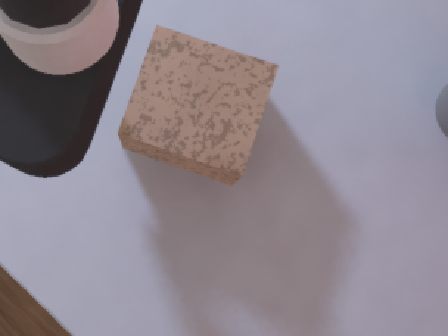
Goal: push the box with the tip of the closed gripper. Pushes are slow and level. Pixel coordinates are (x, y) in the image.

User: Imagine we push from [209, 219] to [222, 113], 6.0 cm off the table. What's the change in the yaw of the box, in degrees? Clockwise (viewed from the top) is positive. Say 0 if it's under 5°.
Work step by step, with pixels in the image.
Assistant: In the image, it goes mostly up.
The center of mass is at [196, 109]. Projected to the push's height, it's at [197, 104].
The push's line passes right of the center of mass.
Pushing up, right of the center of mass, turns it counterclockwise.
Answer: -23
